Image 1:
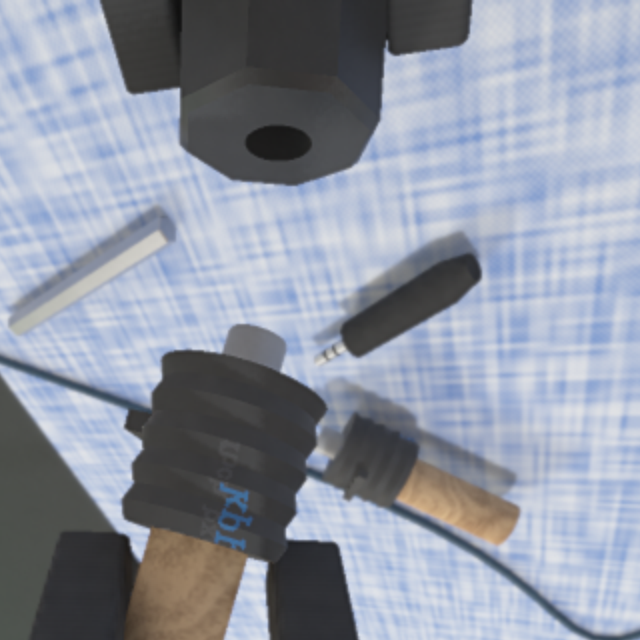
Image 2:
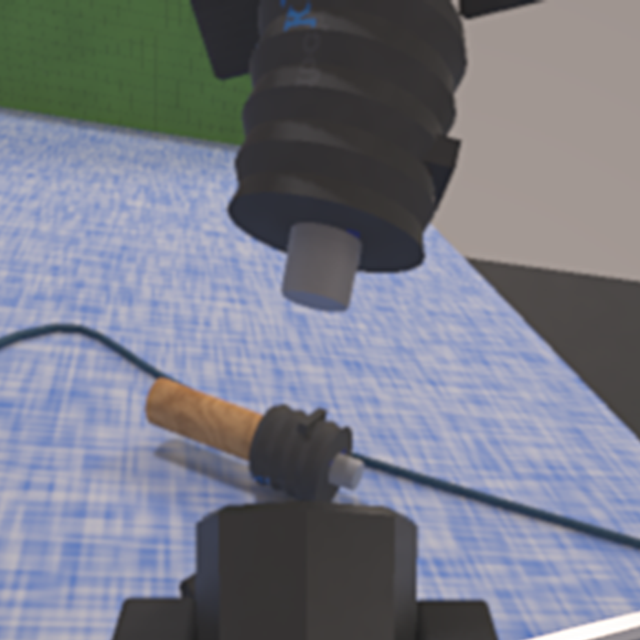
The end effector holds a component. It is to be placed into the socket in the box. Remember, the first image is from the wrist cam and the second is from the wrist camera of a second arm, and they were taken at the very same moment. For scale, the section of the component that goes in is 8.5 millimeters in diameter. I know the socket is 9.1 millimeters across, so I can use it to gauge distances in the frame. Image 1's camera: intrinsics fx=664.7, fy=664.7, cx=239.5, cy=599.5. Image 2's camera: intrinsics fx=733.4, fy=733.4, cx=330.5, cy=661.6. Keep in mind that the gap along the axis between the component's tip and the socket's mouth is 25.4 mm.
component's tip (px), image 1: (258, 337)
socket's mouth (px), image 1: (278, 144)
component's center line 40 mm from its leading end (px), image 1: (178, 614)
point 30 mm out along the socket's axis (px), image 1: (267, 374)
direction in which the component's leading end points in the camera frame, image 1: [0.28, -0.96, -0.03]
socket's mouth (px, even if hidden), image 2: (304, 516)
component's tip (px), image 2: (314, 302)
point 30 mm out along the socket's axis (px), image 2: (305, 268)
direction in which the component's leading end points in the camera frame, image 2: [-0.21, 0.95, 0.23]
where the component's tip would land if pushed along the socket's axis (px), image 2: (313, 514)
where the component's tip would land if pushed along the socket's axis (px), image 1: (267, 138)

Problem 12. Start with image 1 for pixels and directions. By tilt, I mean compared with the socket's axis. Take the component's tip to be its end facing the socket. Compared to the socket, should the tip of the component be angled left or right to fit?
Left.

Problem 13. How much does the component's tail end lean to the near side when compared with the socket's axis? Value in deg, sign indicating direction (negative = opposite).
7

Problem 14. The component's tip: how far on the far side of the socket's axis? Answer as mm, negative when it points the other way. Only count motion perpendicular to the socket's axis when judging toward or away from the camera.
-1.3

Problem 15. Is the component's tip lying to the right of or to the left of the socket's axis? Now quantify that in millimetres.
left, 1.5 mm

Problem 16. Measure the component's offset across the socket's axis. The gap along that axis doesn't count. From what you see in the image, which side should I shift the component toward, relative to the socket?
The right

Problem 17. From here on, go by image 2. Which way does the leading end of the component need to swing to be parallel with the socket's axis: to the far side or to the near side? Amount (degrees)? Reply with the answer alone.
near side, 10 deg

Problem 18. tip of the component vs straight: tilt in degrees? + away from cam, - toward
+10°

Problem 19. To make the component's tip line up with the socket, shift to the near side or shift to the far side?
far side

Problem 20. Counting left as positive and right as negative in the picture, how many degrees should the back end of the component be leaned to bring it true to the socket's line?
11°

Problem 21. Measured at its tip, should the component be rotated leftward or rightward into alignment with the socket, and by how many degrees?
Rightward, 11°
